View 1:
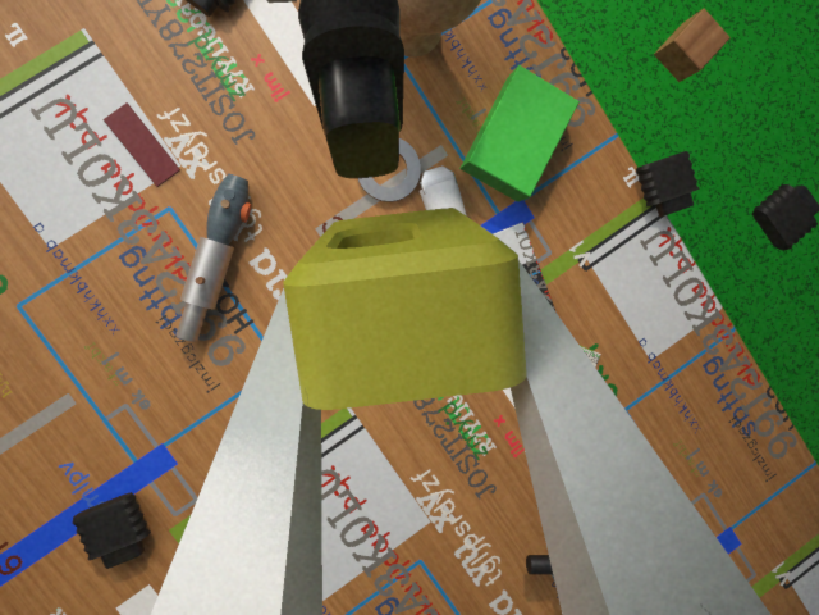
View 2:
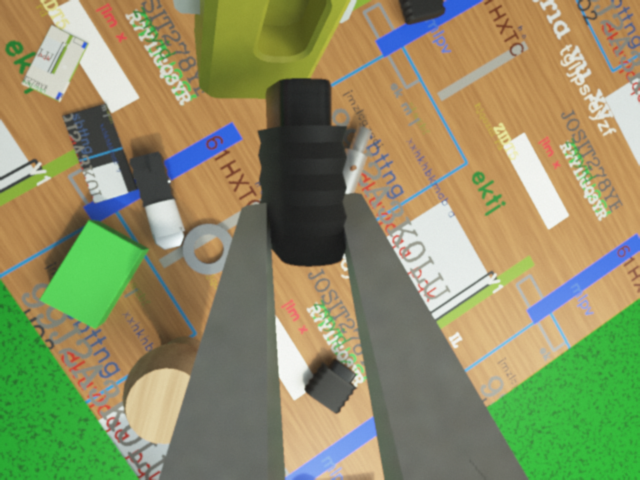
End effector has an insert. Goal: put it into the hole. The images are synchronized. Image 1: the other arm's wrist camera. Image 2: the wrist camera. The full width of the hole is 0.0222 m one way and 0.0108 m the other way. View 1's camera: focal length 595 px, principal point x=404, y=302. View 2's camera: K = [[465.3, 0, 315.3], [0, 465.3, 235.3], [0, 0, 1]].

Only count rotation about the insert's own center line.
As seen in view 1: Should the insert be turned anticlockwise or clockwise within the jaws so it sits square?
clockwise
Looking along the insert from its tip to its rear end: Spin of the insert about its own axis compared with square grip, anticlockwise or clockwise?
anticlockwise
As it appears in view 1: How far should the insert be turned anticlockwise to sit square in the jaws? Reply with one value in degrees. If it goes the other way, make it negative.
-13.0
